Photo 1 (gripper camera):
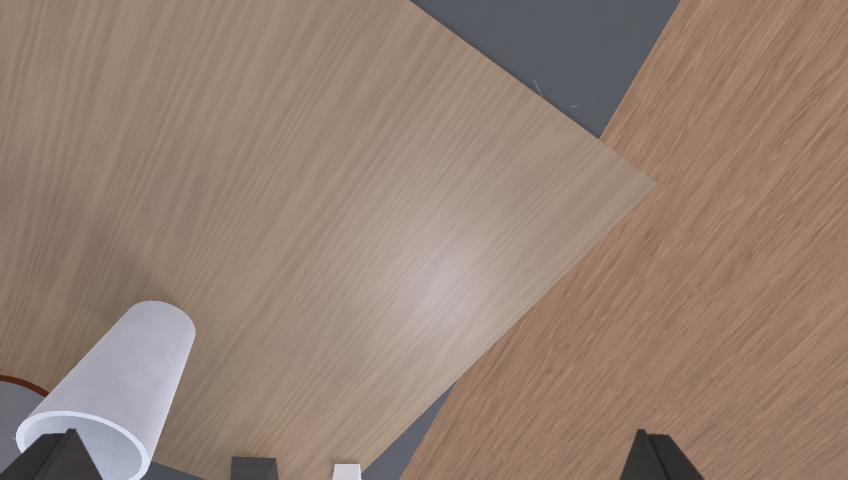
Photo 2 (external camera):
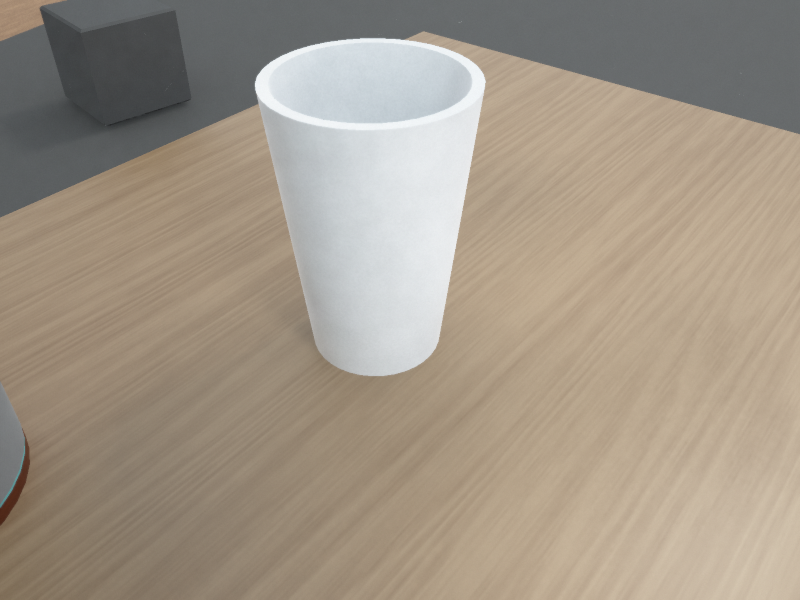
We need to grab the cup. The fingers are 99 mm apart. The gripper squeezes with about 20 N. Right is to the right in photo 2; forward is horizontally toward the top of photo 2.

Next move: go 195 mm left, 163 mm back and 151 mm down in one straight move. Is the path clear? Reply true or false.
false
